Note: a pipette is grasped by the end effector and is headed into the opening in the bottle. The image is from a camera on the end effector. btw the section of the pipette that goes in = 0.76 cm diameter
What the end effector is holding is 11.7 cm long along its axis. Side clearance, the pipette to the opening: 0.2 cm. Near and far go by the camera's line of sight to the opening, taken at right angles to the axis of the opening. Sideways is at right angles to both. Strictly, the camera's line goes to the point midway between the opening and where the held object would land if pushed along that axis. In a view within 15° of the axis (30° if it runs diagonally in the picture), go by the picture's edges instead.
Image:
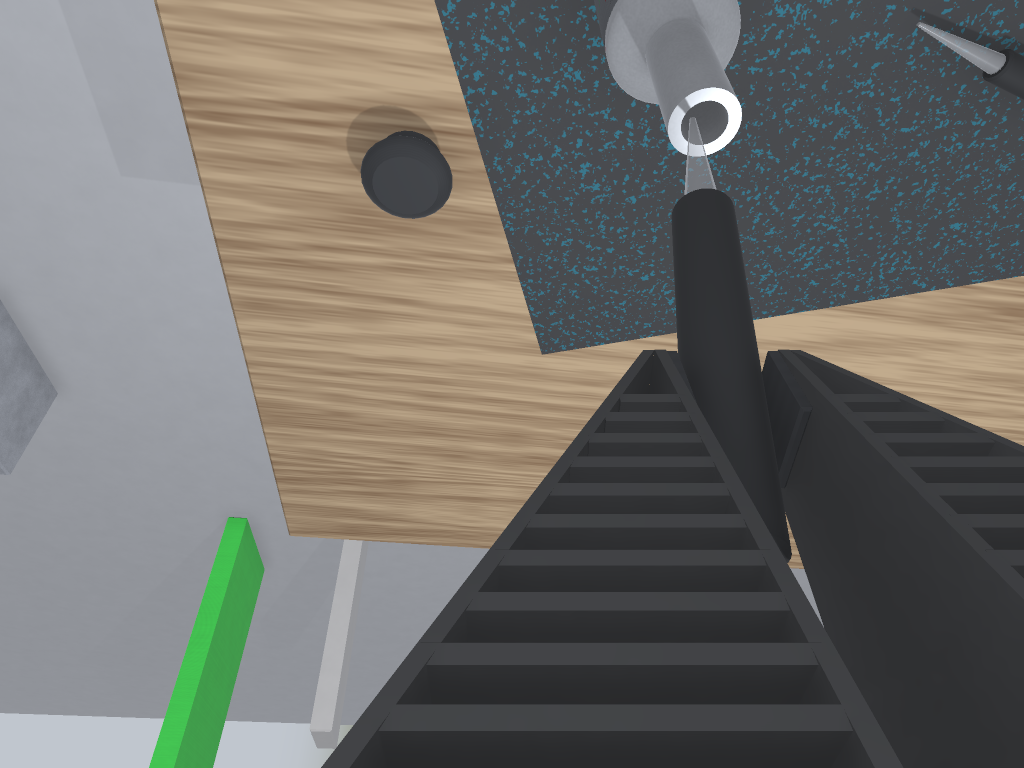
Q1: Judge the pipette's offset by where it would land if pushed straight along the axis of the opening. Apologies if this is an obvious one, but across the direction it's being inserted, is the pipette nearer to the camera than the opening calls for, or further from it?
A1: nearer
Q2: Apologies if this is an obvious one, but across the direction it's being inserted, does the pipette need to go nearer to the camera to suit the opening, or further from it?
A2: further
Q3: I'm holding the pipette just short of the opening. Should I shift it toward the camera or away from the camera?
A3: I should shift it away from the camera.
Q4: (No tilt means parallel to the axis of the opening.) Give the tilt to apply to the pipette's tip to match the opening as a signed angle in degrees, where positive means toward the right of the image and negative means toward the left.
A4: -5.9°
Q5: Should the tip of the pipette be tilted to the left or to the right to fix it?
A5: The tip should be tilted to the left.
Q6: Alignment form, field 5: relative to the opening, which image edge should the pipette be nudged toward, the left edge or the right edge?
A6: Right edge
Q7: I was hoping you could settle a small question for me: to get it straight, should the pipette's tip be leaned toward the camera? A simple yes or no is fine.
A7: Yes
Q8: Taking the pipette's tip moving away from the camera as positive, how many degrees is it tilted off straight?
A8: 5.4°
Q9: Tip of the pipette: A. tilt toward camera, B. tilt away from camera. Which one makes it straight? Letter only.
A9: A
